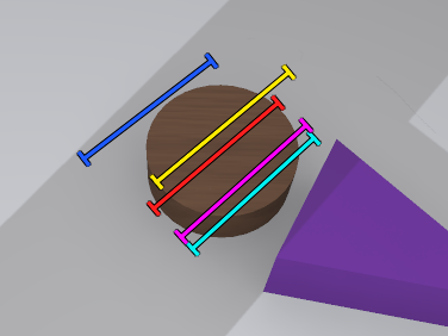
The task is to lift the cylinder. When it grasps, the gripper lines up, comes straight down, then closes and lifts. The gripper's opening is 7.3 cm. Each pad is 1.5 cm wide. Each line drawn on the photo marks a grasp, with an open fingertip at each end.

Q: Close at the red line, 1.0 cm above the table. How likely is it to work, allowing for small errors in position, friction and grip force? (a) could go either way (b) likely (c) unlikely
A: b
